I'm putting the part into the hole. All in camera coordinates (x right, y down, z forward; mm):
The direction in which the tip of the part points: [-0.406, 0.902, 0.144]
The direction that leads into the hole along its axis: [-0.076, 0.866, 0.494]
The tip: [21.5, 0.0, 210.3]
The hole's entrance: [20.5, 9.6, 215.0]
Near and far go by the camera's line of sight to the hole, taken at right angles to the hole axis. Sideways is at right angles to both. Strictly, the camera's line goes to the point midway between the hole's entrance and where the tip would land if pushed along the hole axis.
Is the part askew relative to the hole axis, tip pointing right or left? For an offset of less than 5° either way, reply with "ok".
Left
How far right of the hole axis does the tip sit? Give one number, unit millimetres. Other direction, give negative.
0
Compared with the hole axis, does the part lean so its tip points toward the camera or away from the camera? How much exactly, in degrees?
Toward, 23°
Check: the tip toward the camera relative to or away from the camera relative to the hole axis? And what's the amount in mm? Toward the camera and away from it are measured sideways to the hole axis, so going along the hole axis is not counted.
Away, 1 mm
